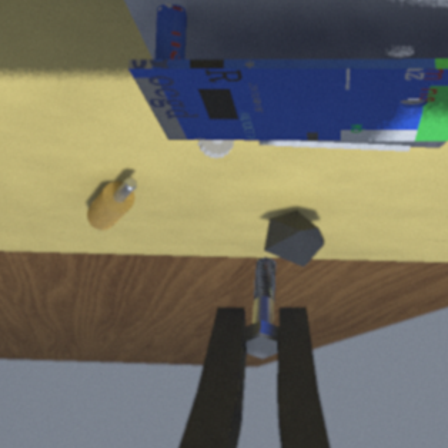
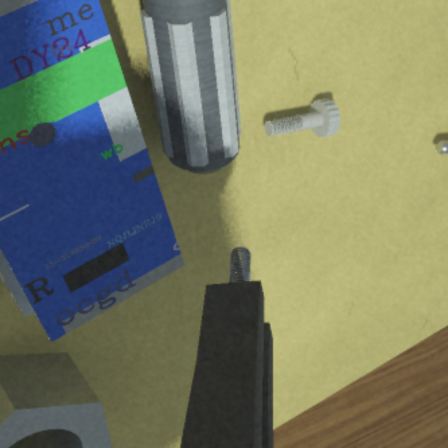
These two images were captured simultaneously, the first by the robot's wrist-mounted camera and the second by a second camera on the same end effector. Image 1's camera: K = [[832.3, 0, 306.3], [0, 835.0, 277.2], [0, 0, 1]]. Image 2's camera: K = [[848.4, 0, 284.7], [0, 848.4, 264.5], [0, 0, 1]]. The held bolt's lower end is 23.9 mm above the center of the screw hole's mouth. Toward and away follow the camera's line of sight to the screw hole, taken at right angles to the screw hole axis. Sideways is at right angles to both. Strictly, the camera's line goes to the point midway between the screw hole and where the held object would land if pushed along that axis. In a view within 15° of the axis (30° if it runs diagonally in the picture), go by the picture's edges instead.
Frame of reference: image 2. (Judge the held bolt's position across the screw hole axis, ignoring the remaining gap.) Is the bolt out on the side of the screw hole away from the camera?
Yes
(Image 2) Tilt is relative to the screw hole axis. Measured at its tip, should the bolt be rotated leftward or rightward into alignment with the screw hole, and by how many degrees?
Leftward, 32°
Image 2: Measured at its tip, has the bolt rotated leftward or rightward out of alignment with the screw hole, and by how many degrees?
Rightward, 32°
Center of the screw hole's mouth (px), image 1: (412,107)
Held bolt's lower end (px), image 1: (266,263)
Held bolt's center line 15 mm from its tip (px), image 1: (263,320)
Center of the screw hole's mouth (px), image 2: (45,137)
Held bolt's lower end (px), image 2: (240,253)
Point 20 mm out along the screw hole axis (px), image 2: (92,191)
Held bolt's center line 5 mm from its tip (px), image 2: (239,271)
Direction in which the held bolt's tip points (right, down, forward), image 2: [0.00, -0.71, 0.71]
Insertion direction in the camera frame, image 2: [-0.57, -0.54, 0.62]
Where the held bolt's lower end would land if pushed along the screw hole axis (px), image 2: (180,192)
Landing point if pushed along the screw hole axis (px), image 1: (268,147)
